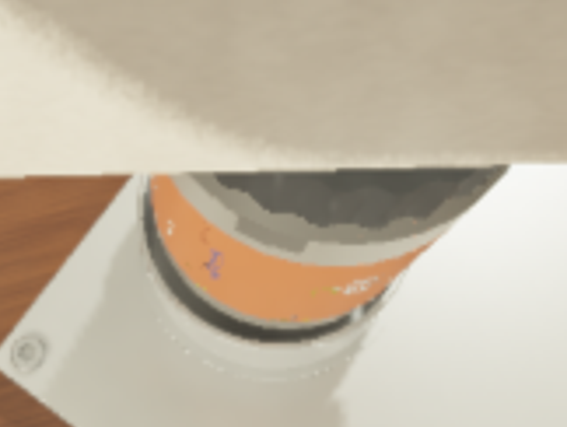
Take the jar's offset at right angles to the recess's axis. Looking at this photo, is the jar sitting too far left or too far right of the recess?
It's sitting too far right.
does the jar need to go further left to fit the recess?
yes
